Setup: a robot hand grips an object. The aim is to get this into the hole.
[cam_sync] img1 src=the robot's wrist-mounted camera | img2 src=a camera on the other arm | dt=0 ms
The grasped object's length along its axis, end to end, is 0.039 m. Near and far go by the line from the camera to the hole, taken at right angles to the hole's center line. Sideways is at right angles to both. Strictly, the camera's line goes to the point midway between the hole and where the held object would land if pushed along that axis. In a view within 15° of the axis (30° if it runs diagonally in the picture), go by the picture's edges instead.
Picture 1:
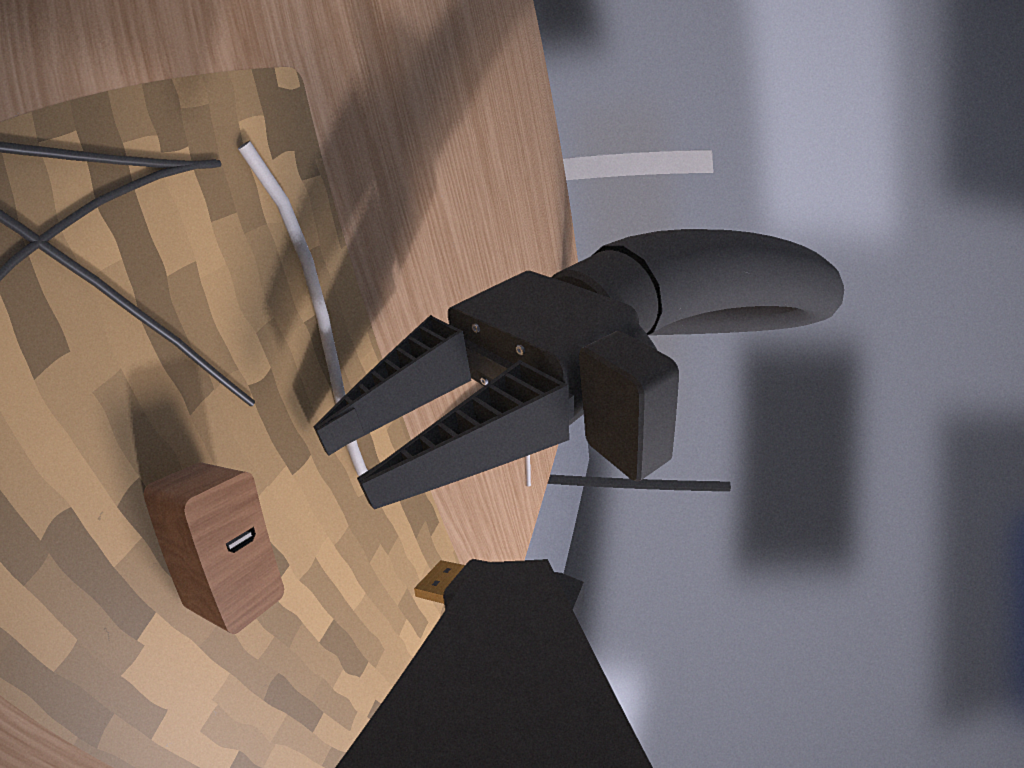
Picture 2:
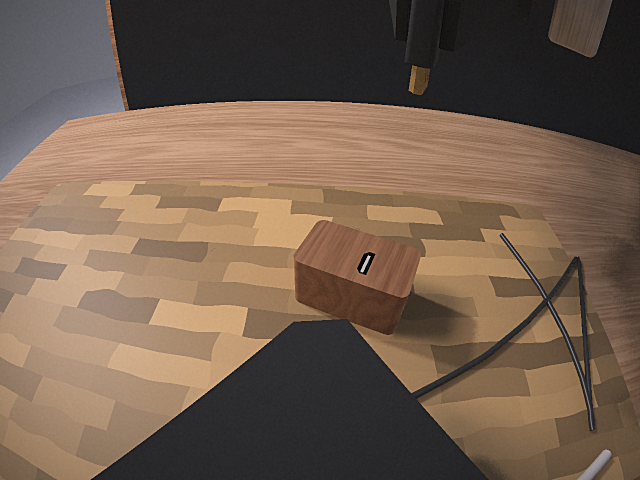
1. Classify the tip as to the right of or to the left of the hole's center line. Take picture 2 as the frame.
right

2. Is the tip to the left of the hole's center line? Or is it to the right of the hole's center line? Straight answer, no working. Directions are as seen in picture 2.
right

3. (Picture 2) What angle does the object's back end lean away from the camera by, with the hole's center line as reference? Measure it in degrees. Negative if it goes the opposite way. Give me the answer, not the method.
2

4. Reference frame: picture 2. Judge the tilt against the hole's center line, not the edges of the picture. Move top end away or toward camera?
toward
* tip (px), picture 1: (428, 580)
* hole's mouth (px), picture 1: (241, 541)
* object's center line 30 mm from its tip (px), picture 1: (539, 602)
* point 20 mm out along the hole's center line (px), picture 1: (278, 553)
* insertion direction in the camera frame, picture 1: [-0.94, -0.01, 0.33]
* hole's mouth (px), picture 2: (365, 262)
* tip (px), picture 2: (417, 89)
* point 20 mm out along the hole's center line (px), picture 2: (371, 230)
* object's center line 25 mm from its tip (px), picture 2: (428, 15)
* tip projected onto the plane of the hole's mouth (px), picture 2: (382, 262)
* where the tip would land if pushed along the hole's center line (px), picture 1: (230, 527)

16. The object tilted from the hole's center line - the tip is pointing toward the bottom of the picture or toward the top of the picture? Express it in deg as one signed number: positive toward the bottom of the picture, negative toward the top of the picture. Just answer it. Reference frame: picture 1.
-2

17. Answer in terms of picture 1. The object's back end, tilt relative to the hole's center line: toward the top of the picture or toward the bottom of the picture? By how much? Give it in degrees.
down, 2°

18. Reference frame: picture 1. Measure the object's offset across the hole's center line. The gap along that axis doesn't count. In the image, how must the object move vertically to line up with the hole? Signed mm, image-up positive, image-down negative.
-3.5 mm

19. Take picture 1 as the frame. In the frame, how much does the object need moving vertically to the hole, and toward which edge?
3.5 mm, toward the bottom edge
